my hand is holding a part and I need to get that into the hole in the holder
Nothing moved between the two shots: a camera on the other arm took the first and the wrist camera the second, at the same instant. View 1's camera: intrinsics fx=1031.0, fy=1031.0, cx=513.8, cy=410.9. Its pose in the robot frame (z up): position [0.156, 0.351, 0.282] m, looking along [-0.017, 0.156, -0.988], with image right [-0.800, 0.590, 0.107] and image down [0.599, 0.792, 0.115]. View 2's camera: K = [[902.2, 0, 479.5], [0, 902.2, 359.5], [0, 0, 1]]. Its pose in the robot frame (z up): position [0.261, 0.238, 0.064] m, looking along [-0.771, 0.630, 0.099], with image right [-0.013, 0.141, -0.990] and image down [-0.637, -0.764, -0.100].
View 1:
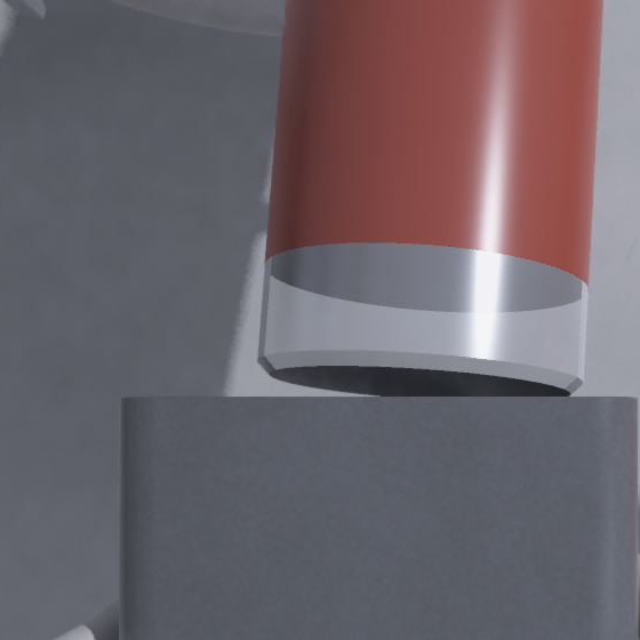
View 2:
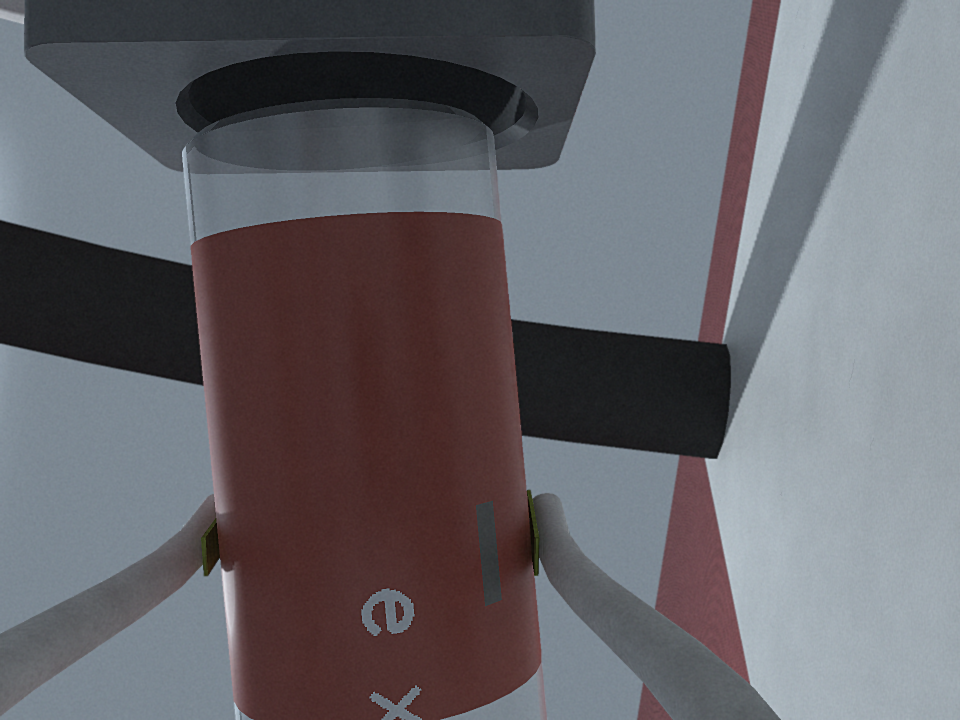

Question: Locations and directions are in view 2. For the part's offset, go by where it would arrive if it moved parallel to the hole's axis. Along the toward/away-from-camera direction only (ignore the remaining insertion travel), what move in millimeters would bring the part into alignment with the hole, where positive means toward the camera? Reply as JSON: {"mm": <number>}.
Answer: {"mm": 3.1}

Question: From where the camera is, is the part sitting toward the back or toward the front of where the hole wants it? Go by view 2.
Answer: back

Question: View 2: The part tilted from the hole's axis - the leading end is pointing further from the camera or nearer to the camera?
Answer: nearer

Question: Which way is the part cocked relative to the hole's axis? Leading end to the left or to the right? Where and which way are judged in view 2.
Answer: left

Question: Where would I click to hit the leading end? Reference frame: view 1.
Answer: [421, 386]

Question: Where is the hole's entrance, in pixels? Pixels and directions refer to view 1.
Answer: [408, 402]

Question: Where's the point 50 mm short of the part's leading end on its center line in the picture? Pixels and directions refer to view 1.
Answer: [440, 97]

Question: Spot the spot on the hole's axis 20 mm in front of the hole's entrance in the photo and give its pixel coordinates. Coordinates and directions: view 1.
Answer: [408, 285]

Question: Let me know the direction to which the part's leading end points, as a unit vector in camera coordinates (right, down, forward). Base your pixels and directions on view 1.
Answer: [-0.06, 0.99, -0.08]

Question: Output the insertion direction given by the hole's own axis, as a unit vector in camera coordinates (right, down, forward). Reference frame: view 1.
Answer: [0.00, 1.00, -0.01]

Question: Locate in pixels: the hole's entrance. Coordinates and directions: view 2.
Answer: [361, 120]

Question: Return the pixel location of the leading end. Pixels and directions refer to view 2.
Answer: [340, 139]

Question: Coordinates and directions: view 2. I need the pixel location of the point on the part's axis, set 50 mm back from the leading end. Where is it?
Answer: [367, 420]

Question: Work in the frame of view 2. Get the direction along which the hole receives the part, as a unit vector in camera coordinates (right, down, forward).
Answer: [-0.02, -1.00, 0.05]

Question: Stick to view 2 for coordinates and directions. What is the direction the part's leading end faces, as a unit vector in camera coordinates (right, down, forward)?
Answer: [-0.09, -1.00, -0.01]

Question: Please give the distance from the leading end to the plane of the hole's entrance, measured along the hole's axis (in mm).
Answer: 2.5 mm

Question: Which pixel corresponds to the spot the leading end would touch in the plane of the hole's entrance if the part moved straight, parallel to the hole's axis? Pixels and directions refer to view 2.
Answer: [340, 125]

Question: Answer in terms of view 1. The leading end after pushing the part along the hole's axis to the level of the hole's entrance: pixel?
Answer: [421, 401]

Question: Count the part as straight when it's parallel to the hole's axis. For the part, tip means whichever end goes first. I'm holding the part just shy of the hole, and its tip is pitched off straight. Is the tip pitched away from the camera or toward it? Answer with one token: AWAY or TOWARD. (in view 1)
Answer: TOWARD

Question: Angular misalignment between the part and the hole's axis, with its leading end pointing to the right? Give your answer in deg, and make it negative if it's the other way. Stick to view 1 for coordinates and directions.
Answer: -4

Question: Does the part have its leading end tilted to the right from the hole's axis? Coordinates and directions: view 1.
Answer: no
